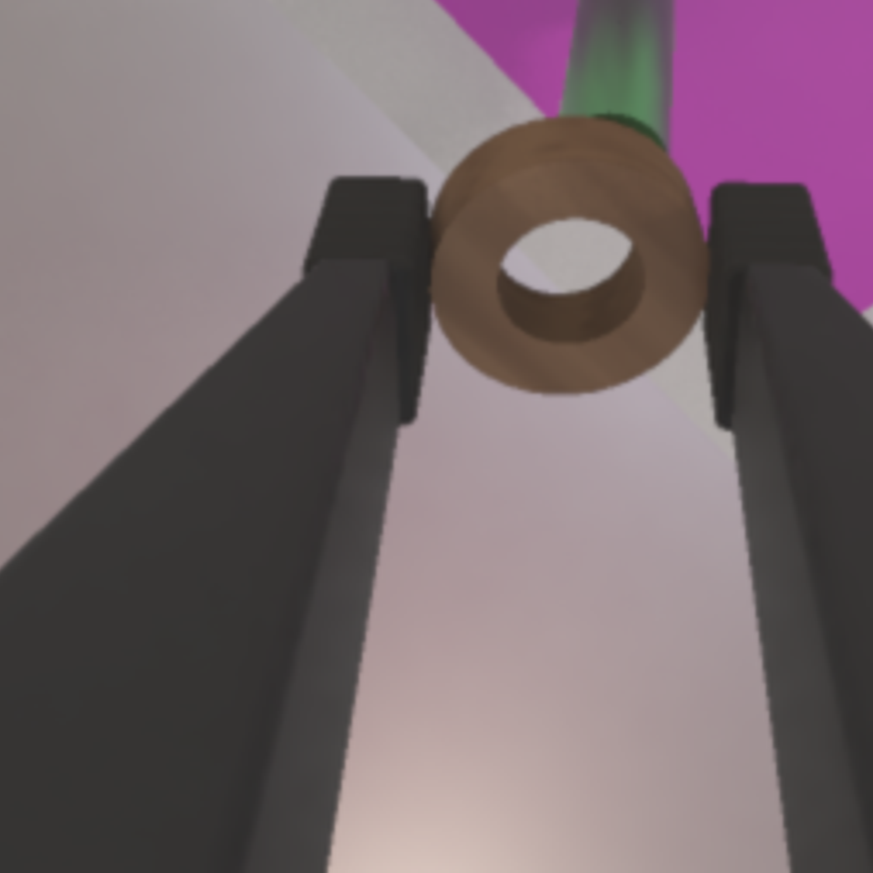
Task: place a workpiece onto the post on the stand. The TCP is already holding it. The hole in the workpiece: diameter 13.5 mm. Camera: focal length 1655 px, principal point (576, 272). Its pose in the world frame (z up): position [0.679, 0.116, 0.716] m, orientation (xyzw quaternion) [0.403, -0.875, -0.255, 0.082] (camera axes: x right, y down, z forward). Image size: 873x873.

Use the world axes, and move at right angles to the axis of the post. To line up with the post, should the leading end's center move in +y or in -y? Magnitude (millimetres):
7 mm -y

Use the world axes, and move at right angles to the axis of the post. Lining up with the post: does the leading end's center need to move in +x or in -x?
+x

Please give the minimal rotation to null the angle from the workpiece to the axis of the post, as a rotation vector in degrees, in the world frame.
[-5, 8, 0]

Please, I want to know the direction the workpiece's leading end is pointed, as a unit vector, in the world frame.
[0.14, 0.09, -0.99]

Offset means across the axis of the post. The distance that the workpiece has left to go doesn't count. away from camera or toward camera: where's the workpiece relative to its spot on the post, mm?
away from camera, 6 mm

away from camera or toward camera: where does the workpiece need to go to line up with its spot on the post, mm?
toward camera, 6 mm

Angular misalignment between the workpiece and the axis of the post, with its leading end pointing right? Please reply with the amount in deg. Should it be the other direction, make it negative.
-9.4

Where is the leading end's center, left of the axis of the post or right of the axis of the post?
left

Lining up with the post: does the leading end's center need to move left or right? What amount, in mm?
4 mm right

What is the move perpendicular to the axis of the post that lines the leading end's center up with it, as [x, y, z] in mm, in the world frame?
[1.0, -6.6, 0.0]

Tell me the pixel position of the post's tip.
(610, 166)

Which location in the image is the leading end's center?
(563, 233)

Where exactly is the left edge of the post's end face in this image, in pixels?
(551, 159)

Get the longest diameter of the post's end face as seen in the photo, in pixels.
118

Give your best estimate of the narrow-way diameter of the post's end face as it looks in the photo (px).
105

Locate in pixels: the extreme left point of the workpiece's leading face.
(428, 229)

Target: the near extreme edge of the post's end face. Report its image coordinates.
(617, 113)

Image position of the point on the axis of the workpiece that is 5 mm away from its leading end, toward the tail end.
(568, 262)

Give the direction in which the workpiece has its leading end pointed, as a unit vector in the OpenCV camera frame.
[-0.10, -0.55, 0.83]

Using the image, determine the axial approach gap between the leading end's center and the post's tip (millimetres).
4

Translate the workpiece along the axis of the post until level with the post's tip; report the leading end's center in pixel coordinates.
(566, 212)
